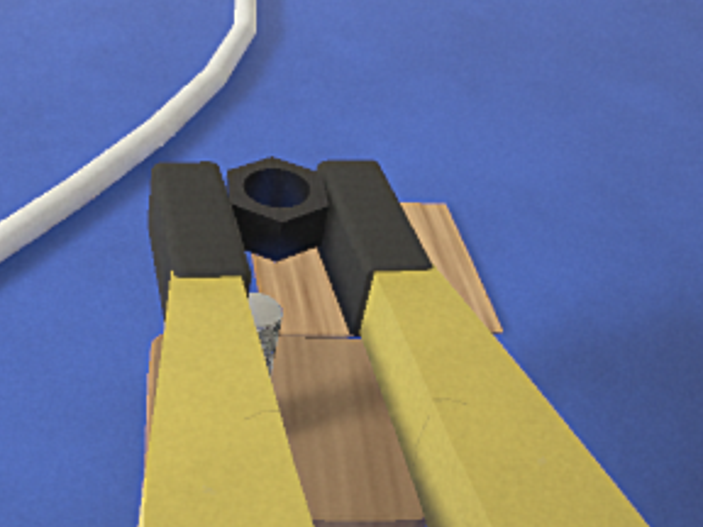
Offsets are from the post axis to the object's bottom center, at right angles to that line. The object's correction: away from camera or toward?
Toward the camera.
